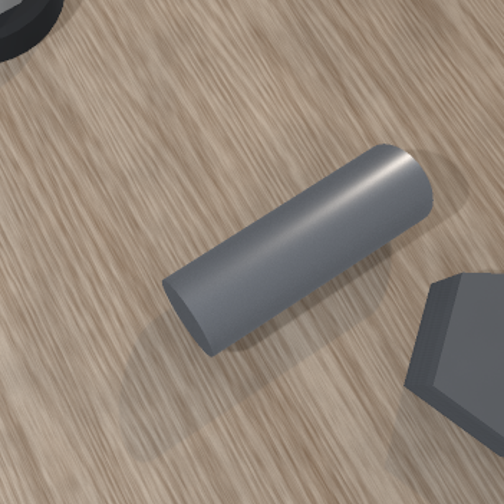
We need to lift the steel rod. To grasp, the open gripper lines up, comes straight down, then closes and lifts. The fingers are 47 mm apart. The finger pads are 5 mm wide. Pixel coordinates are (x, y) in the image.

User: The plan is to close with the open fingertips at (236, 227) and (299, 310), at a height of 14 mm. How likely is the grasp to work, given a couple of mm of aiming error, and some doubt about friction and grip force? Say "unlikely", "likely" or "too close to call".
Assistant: too close to call
